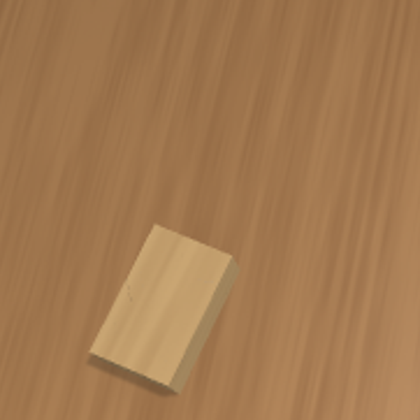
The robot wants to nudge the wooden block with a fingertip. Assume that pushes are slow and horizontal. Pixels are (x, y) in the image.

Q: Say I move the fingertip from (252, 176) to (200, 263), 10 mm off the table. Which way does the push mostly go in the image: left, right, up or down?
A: down

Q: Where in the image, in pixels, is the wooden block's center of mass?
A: (167, 309)

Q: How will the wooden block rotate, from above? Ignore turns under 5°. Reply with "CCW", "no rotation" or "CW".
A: no rotation
